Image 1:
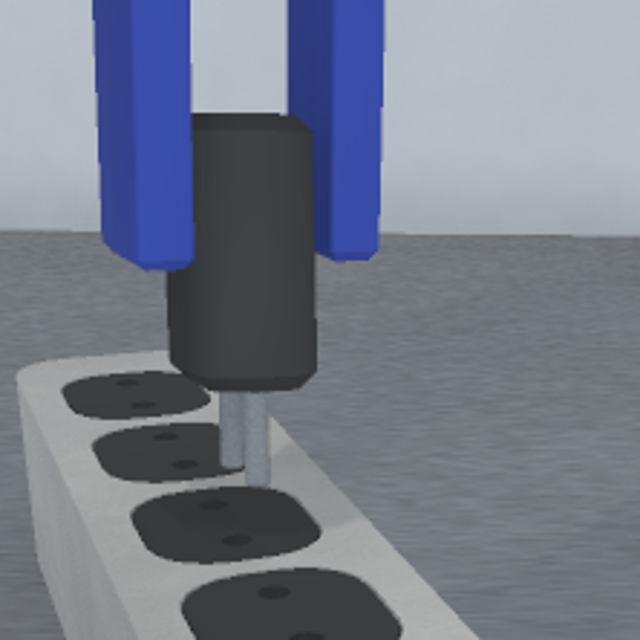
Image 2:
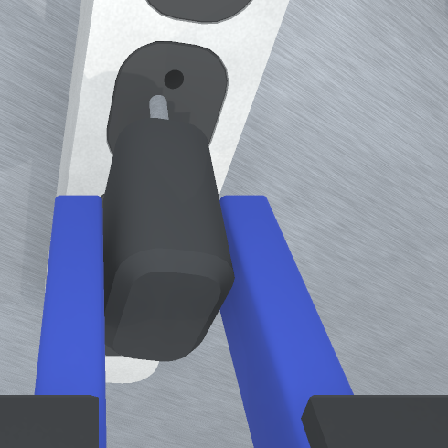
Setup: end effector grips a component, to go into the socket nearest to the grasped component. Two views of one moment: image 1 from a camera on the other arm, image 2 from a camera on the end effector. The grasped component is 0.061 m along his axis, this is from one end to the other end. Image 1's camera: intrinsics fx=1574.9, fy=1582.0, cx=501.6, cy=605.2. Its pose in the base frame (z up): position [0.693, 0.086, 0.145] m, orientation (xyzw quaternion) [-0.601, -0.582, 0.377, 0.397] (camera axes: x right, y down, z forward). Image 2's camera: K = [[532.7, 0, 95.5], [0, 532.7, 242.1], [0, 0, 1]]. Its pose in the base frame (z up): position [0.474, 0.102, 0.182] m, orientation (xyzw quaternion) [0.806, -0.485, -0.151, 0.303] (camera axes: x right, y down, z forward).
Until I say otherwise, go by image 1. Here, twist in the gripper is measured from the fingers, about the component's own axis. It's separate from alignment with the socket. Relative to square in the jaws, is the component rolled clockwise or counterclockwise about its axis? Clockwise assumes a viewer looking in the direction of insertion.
clockwise
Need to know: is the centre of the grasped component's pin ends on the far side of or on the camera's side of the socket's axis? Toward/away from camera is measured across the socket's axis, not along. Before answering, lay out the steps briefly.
Image 1: tip at (245, 476), socket at (224, 521)
Image 2: tip at (149, 132), socket at (165, 112)
Let g be the gap along the axis, d the offset away from image 1's camera, and s the offset to the right in image 1
s ≈ 4.1 mm
In image 1 it looks 7.9 mm out along the axis: 0.94 g + 0.35 d = 7.9
In image 2 it looks -5.7 mm across the axis (right is positive): -0.68 d - 0.74 s = -5.7
Solving: g = 6.9 mm, d = 3.9 mm
So: far side
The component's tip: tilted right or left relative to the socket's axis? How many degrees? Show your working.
Tip at (245, 476)
50 mm back along its center line: (235, 186)
If it were straight, that would be at (228, 189)
The difference has a component of 7.7 px right
At about 6.01 px/mm, that's 7.7 / 6.01 = 1.3 mm
Its rear end leans asin(1.3 / 50) = 1° that way, so its tip points left
So: 1 degree left
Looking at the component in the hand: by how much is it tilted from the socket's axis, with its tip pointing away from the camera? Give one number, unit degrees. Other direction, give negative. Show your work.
If it were straight, the component would be seen about 71° from end-on
It's seen about 79° from end-on
Its rear end leans 79 - 71 = 8° away from the camera, so its tip points towards the camera
So: -8
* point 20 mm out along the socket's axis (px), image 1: (217, 413)
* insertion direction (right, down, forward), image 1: [-0.01, 0.92, 0.40]
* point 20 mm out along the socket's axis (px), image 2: (177, 148)
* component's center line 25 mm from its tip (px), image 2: (153, 193)
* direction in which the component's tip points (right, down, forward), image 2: [0.03, -0.73, 0.69]
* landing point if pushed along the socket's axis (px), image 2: (146, 120)
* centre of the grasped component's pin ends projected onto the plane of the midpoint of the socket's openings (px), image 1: (247, 513)
